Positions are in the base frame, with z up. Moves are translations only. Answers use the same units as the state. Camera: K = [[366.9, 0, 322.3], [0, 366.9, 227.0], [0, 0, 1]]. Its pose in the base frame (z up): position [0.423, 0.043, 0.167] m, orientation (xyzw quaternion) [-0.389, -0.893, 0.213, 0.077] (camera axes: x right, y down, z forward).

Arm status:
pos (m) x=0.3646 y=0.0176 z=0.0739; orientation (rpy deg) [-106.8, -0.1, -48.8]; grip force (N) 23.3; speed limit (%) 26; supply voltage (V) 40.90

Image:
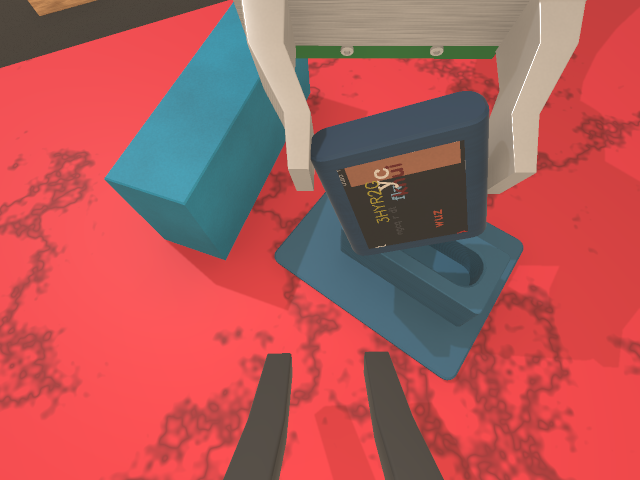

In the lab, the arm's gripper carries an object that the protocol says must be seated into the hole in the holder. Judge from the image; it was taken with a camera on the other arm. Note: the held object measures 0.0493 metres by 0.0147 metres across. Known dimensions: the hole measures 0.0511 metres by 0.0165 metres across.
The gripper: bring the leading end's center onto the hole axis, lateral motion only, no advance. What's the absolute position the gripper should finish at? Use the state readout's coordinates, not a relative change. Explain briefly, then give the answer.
Now at x=0.3646 y=0.0176 z=0.0739
Move by x=-0.0059 y=0.0030 z=0.0000
x: 0.3646 - 0.0059 = 0.3587
y: 0.0176 + 0.0030 = 0.0206
z: 0.0739 + 0.0000 = 0.0739
=> x=0.3587 y=0.0206 z=0.0739
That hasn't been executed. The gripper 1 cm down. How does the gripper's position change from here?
x=0.0000 y=0.0000 z=-0.0100
